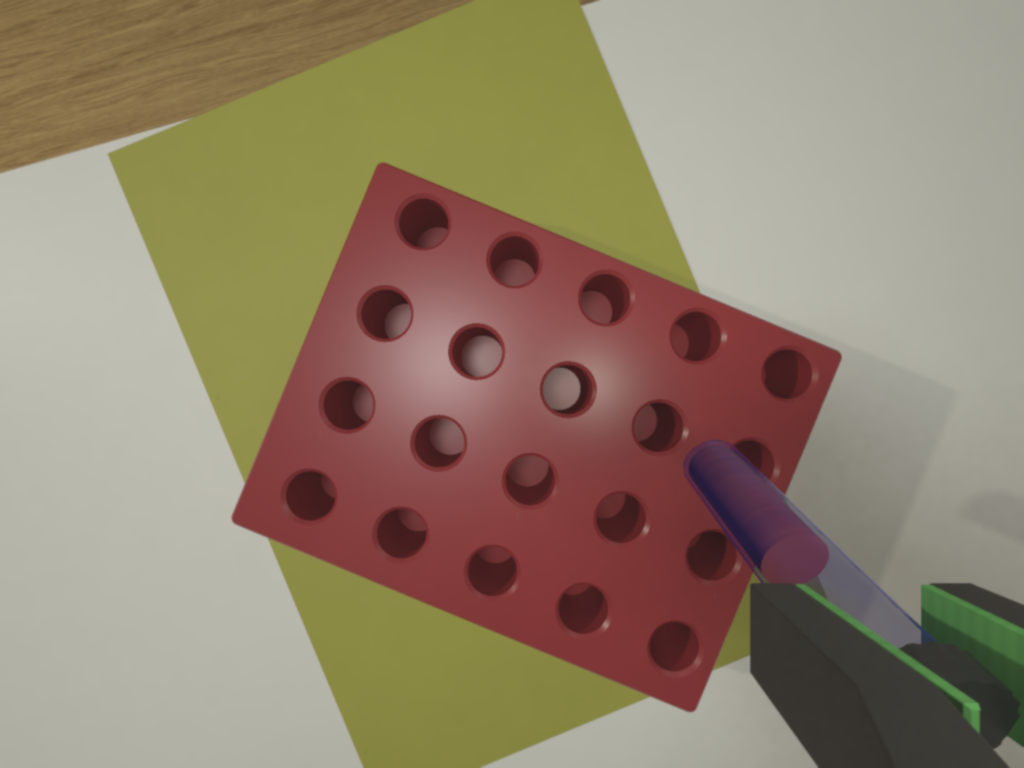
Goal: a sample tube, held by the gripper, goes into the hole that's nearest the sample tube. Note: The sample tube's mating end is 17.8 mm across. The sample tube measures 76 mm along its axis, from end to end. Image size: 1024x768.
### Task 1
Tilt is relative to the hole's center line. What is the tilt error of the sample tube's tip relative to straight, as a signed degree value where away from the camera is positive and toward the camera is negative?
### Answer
-8.0°
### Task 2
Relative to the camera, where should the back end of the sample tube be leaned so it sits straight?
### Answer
Toward the camera
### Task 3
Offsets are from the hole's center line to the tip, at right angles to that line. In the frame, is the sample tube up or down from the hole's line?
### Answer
It's down from the line in the frame.
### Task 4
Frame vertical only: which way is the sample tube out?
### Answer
Toward the bottom
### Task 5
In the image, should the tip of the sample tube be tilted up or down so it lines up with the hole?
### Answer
down
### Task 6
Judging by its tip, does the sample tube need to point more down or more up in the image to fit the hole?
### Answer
down
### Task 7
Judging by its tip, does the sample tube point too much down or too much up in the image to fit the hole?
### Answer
up
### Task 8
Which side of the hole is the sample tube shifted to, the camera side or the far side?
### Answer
The far side, 4.5 mm.
